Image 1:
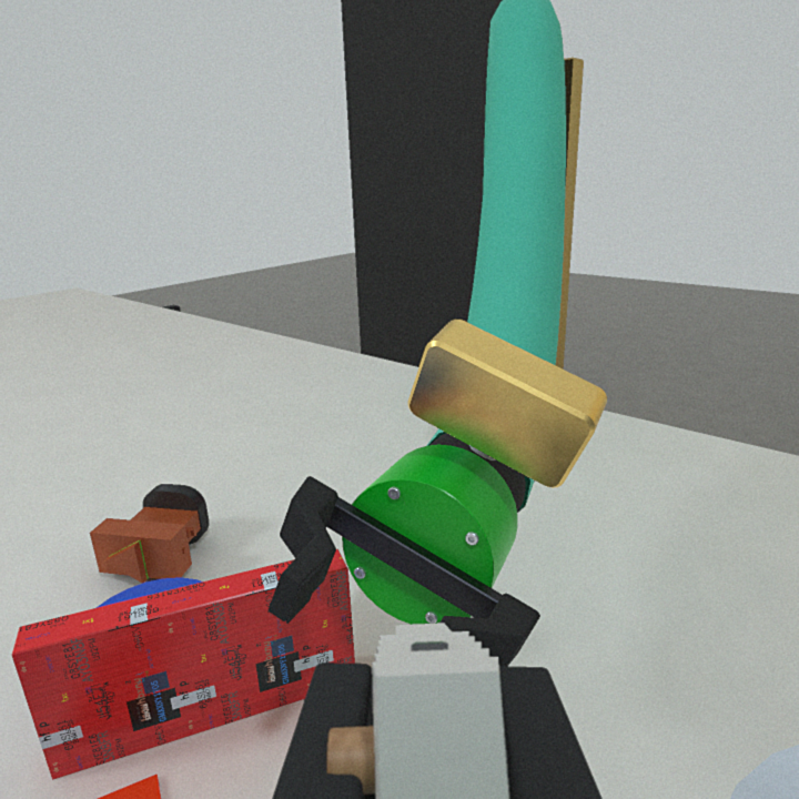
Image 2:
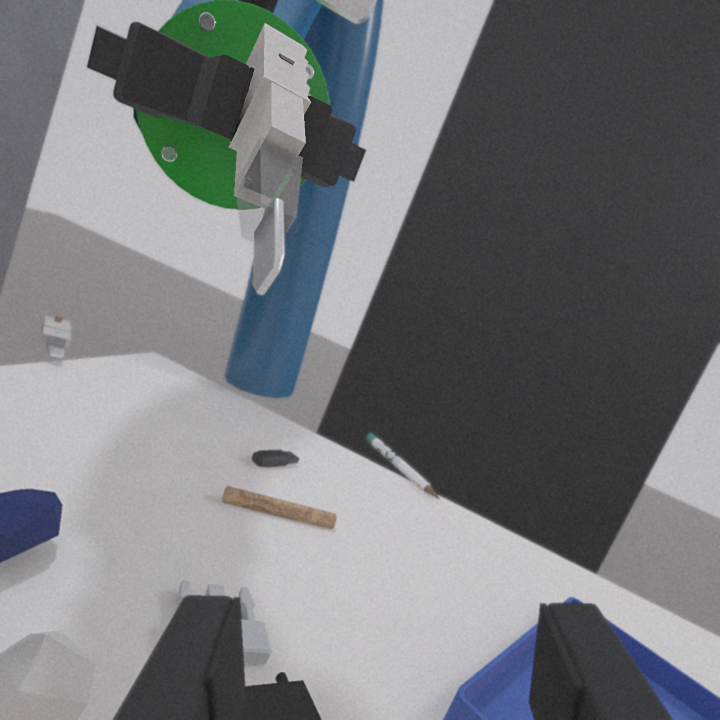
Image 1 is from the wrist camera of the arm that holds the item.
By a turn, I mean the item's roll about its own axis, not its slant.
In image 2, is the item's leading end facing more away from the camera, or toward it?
Toward
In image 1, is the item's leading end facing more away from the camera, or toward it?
Away
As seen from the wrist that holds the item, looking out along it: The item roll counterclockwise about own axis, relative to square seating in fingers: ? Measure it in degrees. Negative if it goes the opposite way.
3
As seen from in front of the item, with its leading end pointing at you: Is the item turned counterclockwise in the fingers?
No
